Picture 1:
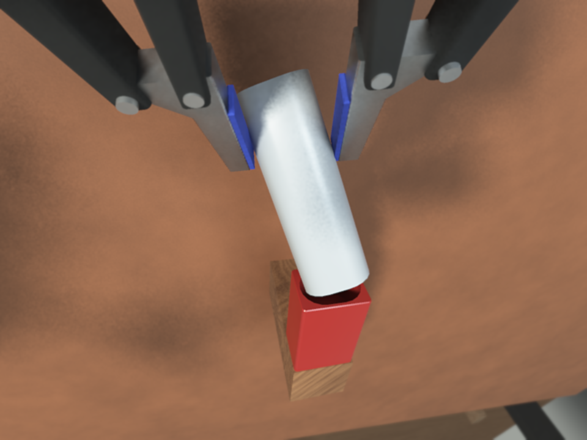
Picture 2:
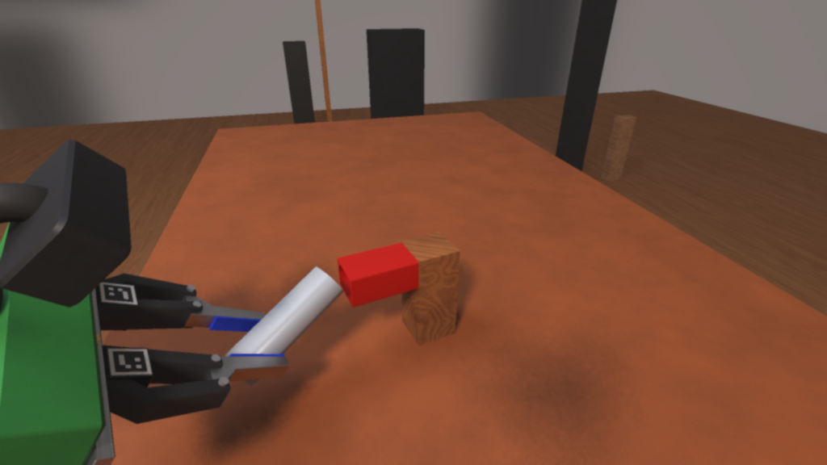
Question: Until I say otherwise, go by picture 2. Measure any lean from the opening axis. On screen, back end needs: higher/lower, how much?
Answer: Higher, 31°
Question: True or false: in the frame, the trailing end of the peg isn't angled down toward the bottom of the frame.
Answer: False
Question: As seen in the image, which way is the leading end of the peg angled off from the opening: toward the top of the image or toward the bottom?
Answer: top
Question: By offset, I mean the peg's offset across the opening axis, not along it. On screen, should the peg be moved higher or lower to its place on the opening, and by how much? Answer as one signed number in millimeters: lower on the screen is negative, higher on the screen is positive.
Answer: -4.4 mm
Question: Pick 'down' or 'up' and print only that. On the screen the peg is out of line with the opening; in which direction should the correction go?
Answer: down
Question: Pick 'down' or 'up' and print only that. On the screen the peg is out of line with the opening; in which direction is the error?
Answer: up
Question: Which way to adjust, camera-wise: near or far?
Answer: Far.
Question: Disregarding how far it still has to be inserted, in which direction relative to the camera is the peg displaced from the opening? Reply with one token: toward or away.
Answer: toward
